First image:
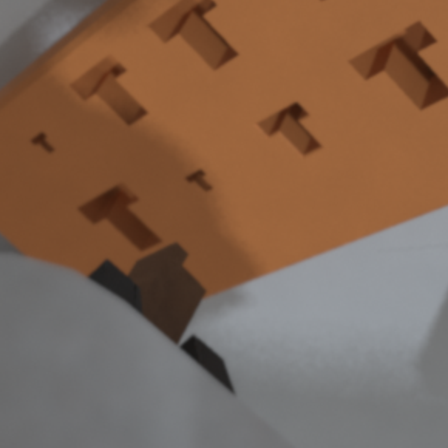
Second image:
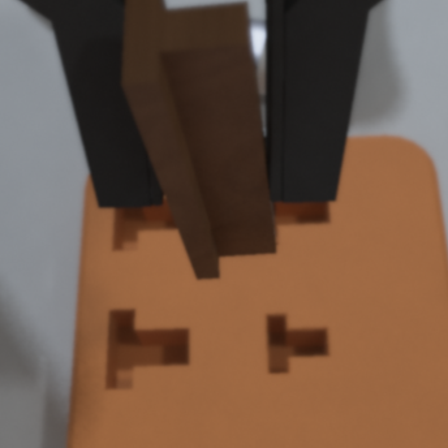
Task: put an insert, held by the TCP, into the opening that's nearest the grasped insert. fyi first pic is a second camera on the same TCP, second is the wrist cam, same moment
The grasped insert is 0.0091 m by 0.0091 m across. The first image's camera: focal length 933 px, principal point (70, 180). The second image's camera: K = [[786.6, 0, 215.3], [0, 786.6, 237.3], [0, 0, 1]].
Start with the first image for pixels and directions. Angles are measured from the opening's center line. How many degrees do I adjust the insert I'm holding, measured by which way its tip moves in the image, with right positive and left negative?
-2°
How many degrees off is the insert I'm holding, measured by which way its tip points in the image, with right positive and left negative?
2°
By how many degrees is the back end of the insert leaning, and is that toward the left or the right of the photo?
2°, toward the left.
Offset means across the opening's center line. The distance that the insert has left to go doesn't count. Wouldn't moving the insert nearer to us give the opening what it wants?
No
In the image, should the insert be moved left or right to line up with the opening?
Right
